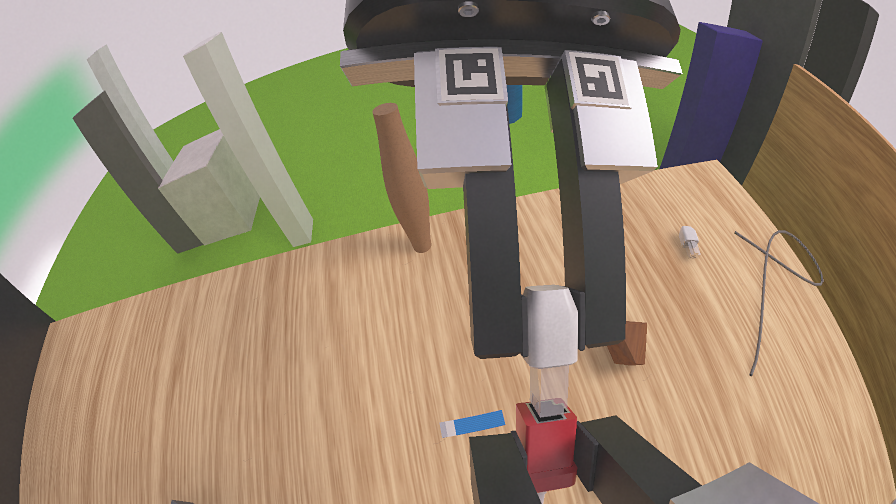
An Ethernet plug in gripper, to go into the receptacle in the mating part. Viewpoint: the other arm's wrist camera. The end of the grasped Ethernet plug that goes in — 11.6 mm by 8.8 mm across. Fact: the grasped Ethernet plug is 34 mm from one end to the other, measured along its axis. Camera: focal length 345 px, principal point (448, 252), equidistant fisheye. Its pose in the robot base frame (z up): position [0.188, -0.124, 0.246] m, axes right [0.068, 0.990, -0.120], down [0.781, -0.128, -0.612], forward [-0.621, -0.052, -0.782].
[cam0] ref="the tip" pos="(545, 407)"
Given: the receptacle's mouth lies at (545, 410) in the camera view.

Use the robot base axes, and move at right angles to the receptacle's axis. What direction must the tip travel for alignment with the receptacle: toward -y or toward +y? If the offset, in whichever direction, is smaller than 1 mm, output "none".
none

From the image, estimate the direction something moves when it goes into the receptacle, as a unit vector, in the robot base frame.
[0.78, -0.08, -0.62]

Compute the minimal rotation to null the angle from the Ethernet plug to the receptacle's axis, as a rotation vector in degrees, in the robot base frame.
[0, 0, 0]

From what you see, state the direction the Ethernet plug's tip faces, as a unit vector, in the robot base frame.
[0.78, -0.08, -0.62]
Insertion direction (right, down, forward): [0.05, 1.00, 0.00]
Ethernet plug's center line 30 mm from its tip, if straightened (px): (546, 303)
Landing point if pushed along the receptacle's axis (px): (545, 410)
